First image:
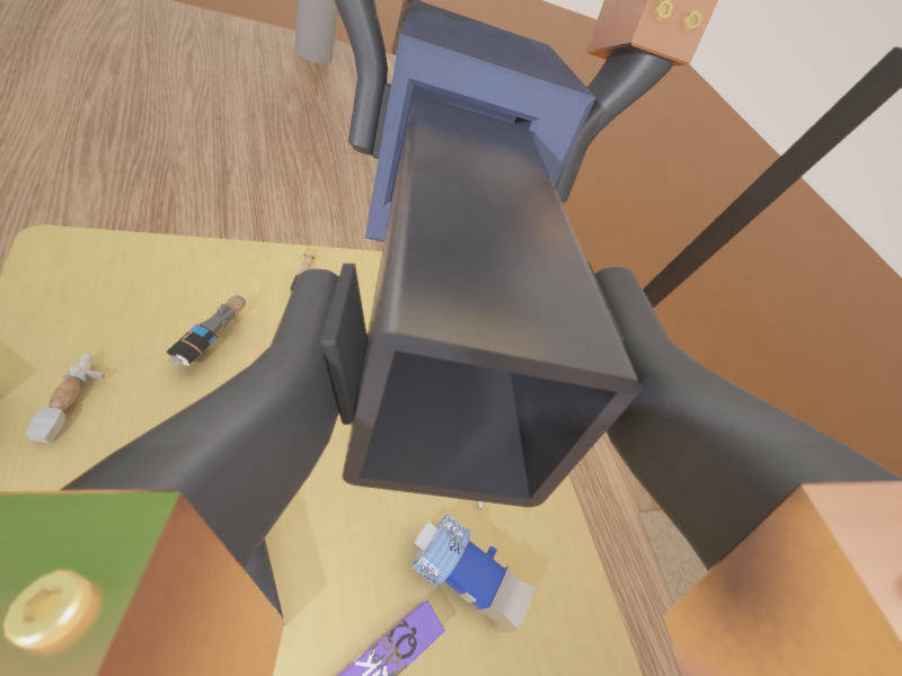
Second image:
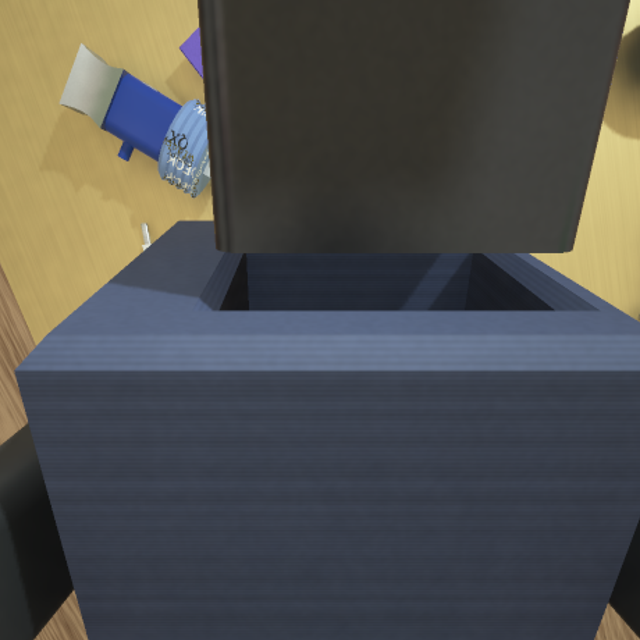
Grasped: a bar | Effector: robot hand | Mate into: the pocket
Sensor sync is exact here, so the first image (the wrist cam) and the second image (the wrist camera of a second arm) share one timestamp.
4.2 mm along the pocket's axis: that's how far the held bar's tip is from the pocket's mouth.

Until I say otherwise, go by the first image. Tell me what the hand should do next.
It's lined up and straight, so guide it straight in.
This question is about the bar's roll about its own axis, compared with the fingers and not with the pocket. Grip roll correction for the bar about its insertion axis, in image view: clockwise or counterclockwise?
counterclockwise
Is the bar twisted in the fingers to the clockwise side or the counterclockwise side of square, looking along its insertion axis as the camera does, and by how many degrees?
the clockwise side, 16 degrees
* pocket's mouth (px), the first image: (457, 165)
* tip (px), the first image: (457, 172)
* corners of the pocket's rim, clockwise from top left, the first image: (413, 86), (532, 123), (492, 229), (389, 203)
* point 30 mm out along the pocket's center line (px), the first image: (460, 221)
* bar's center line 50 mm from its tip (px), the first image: (465, 288)
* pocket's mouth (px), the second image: (373, 262)
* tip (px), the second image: (375, 221)
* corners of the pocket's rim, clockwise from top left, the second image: (245, 235), (475, 235), (574, 305), (212, 305)
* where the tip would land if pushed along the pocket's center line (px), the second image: (373, 262)
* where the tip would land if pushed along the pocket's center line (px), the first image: (457, 166)
